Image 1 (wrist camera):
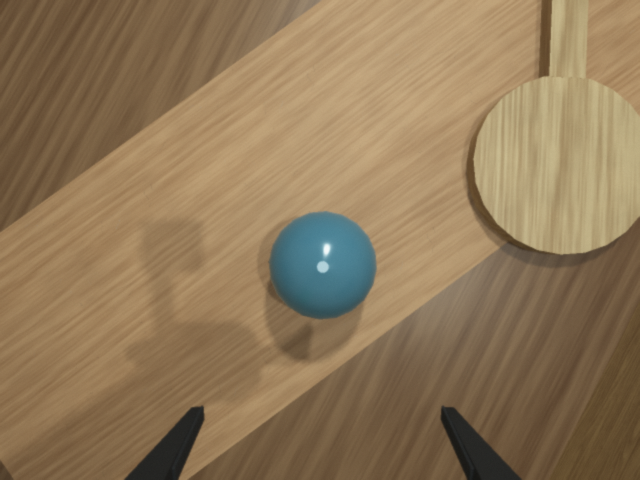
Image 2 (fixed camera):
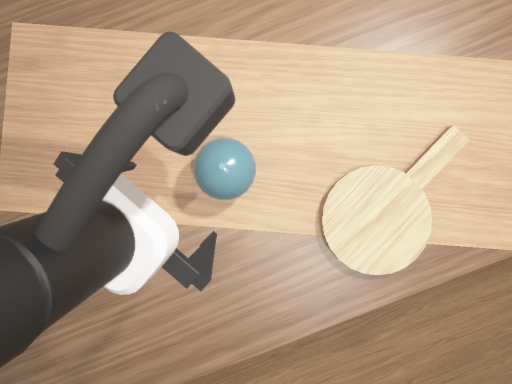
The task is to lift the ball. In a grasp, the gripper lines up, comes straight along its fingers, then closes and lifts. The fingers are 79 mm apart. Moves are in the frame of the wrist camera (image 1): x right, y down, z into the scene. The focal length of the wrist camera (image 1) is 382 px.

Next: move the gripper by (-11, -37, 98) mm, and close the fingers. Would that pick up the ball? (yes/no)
no

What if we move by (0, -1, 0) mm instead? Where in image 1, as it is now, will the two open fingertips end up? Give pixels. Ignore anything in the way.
(204, 409) and (440, 409)
